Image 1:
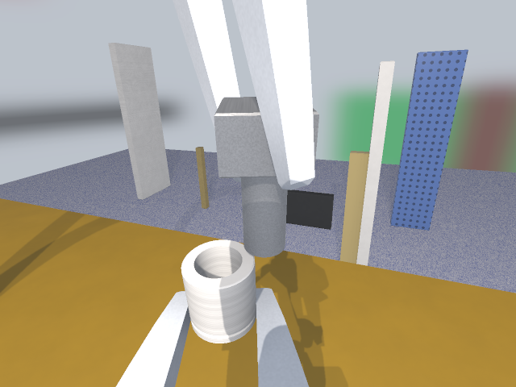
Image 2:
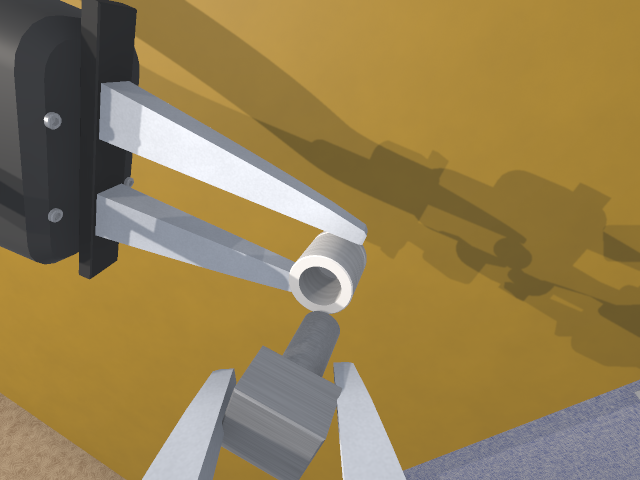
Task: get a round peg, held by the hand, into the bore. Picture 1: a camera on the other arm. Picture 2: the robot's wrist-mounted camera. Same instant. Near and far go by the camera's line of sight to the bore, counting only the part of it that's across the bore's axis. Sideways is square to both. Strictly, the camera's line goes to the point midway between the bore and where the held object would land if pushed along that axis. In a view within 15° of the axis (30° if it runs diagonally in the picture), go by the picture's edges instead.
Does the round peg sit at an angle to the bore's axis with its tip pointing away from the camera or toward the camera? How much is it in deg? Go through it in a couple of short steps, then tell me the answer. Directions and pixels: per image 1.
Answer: If it were straight, the round peg would be seen about 52° from end-on
It's seen about 53° from end-on
Its back end leans 53 - 52 = 1° away from the camera, so its tip points toward the camera
Final answer: toward, 1 degree
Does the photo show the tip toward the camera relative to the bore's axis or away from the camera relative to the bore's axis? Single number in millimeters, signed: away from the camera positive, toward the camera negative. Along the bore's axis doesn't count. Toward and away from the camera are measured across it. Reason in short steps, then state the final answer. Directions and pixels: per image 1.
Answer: Image 1: tip at (264, 243), bore at (218, 261)
Image 2: tip at (321, 327), bore at (319, 286)
Let g be the gap along the axis, d the offset away from image 1's camera, and s the offset to the right in image 1
s ≈ 14.4 mm
In image 1 it looks 3.2 mm out along the axis: 0.76 g + 0.64 d - 0.07 s = 3.2
In image 2 it looks 7.5 mm across the axis (right is positive): 0.99 d + 0.15 s = 7.5
Solving: g = 1.0 mm, d = 5.4 mm
Final answer: +5.4
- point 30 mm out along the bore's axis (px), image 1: (207, 167)
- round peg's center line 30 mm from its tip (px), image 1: (264, 153)
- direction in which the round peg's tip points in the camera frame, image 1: [0.01, 0.89, 0.46]
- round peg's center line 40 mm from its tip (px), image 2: (270, 430)
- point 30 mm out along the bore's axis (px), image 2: (282, 347)
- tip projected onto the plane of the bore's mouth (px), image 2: (322, 325)
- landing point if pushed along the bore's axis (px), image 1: (264, 246)
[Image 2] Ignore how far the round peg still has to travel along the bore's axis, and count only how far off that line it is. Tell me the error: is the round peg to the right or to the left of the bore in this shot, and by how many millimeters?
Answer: To the right, 6.9 millimeters
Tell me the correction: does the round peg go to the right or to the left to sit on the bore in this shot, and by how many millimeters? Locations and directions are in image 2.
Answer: To the left, 6.9 millimeters
